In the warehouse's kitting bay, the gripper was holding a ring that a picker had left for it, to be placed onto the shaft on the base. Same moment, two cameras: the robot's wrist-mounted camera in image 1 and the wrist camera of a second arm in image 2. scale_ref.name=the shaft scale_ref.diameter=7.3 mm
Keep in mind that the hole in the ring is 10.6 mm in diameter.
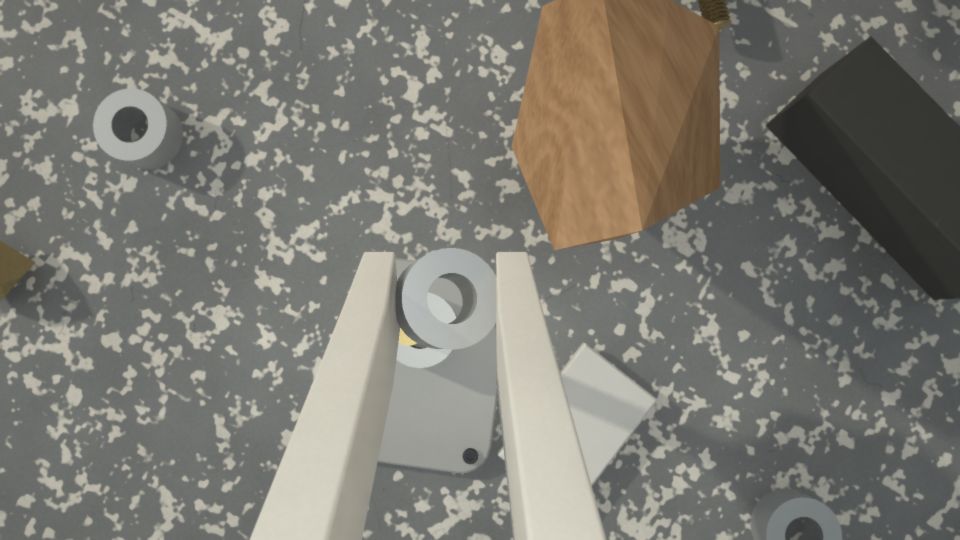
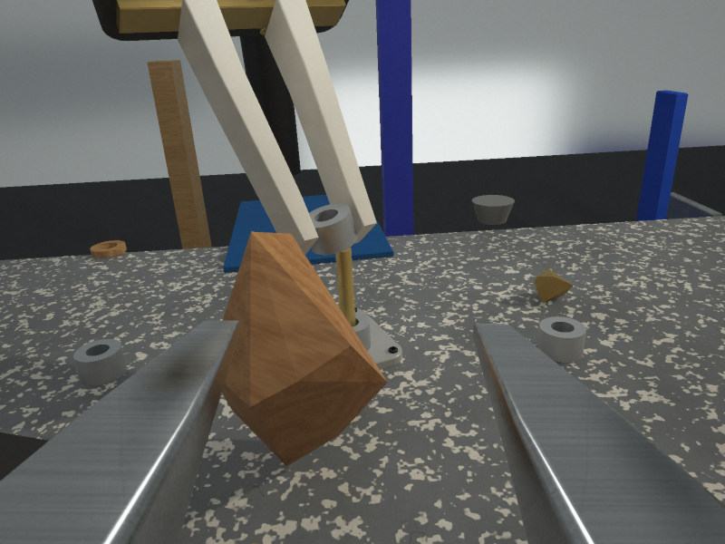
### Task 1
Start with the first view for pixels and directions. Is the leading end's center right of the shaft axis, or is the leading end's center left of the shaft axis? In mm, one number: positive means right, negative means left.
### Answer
7.5
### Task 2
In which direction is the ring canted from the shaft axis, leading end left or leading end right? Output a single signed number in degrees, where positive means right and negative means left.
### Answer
-14
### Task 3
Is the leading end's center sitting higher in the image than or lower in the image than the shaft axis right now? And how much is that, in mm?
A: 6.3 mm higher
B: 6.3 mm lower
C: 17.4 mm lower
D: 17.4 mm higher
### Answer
A
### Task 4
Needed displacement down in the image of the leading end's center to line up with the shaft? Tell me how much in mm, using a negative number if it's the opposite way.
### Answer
6.3
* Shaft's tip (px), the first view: (408, 329)
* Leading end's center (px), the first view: (439, 301)
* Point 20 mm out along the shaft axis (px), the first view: (399, 329)
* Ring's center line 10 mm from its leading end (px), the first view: (448, 299)
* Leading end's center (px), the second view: (334, 242)
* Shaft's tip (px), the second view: (343, 249)
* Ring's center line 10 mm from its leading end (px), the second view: (328, 222)
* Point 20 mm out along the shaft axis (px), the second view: (340, 206)
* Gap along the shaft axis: 6.7 mm
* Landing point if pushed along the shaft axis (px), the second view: (335, 256)
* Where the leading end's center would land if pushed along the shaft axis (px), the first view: (440, 302)
